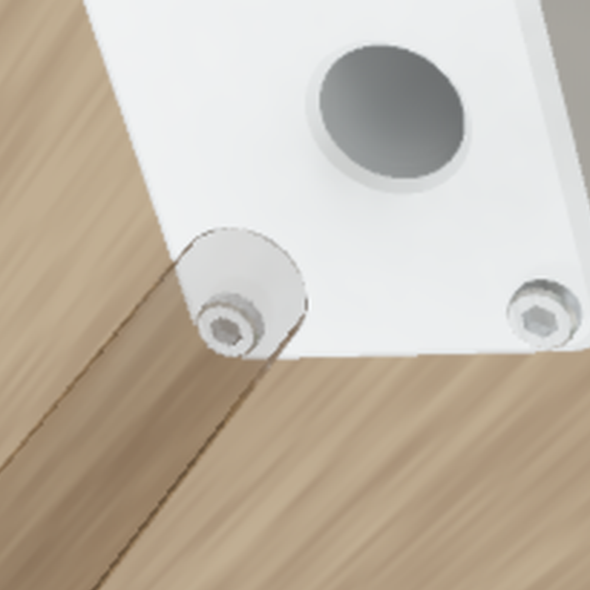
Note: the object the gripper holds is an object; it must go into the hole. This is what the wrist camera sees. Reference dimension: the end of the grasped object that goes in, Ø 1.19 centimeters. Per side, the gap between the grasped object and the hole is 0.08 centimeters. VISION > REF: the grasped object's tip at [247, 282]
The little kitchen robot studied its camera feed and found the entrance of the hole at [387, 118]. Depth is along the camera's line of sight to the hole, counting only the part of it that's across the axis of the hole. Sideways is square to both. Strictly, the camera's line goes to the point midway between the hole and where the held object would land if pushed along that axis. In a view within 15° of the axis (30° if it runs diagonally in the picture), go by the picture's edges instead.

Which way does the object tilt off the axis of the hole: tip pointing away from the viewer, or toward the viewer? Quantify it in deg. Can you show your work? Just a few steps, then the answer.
Tip at [247, 282]
30 mm back along its center line: [82, 486]
If it were straight, that would be at [90, 494]
The difference has a component of 1.5 px toward the viewer
At about 8.75 px/mm, that's 1.5 / 8.75 = 0.2 mm
Its rear end leans asin(0.2 / 30) = 0° that way
Final answer: 0 deg
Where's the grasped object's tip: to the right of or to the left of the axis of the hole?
left
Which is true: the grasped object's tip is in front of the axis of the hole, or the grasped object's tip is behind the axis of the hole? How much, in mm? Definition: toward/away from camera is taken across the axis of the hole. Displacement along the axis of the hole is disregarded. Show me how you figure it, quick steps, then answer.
Tip at [247, 282], hole at [387, 118]
Gap along the axis ≈ 23.9 mm
Pushed straight in, it lands at [356, 135]
Its miss has a component of 32.0 px away from the viewer
Scale that way ≈ 9.23 px/mm
Offset = 32.0 / 9.23 = 3.5 mm
Final answer: behind, 3.5 mm
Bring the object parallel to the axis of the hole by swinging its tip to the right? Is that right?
no
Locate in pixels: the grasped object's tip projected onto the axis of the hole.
[278, 266]
